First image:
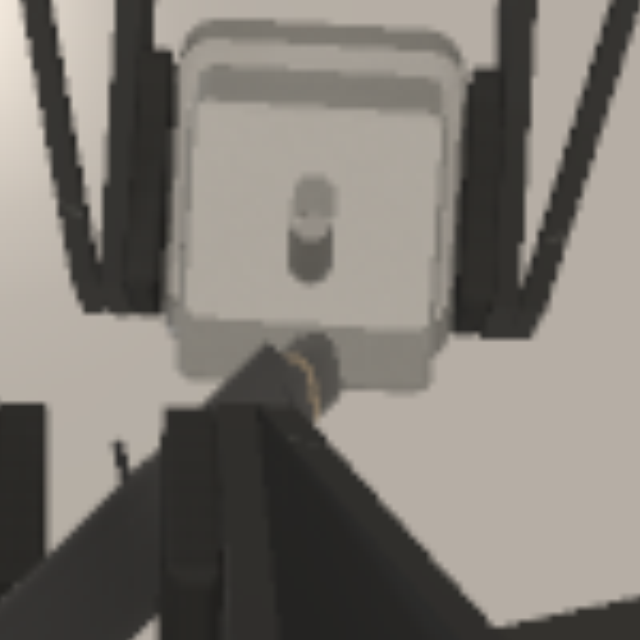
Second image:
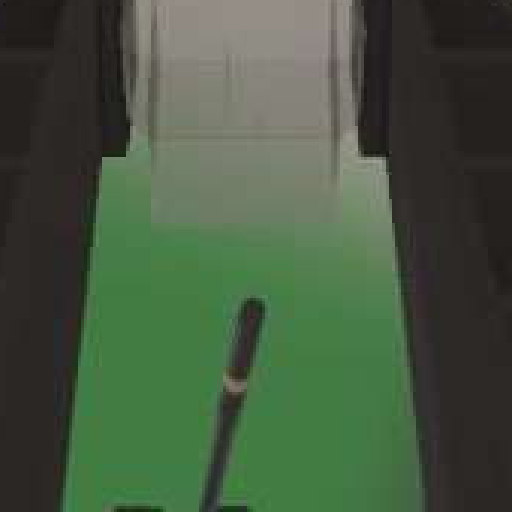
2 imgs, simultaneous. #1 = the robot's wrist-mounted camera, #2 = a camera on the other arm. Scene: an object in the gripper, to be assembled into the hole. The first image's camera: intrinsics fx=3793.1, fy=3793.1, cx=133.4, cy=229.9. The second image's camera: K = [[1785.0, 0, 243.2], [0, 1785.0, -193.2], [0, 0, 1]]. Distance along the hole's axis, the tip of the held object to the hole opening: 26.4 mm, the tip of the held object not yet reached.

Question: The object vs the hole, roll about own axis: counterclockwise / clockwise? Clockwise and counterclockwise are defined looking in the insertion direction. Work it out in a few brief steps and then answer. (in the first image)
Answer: Across its tip, its midline runs from (310, 332) to (325, 405)
Matched to the hole, that would run from (320, 332) to (315, 405)
So it's rolled about 16° counterclockwise
Answer: counterclockwise
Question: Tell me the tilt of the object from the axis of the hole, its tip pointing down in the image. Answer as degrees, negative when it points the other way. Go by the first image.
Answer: 5
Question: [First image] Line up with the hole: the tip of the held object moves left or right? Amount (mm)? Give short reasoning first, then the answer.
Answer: Tip at (317, 368), hole at (310, 249)
Gap along the axis ≈ 26.4 mm
Pushed straight in, it lands at (323, 262)
Its miss has a component of 12.8 px right
Scale that way ≈ 16.88 px/mm
Offset = 12.8 / 16.88 = 0.8 mm
Answer: left, 0.8 mm
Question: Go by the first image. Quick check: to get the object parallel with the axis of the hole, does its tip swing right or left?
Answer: left
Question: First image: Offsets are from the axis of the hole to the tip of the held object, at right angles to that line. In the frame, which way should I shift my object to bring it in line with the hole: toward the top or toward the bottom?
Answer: top
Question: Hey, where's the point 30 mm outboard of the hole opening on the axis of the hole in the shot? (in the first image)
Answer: (302, 370)
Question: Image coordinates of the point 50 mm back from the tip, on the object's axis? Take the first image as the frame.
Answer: (132, 555)
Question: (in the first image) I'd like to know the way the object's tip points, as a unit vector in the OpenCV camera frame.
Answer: [0.19, -0.11, 0.97]
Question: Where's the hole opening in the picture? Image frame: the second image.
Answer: (243, 149)
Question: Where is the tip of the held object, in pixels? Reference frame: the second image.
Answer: (251, 313)
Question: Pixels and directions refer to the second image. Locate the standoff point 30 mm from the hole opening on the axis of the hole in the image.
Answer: (243, 341)
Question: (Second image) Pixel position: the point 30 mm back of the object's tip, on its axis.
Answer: (212, 490)
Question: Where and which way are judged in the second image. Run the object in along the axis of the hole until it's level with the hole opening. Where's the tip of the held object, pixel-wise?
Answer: (252, 142)
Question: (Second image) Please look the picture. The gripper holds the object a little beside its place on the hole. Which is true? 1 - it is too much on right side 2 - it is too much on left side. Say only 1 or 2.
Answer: 1
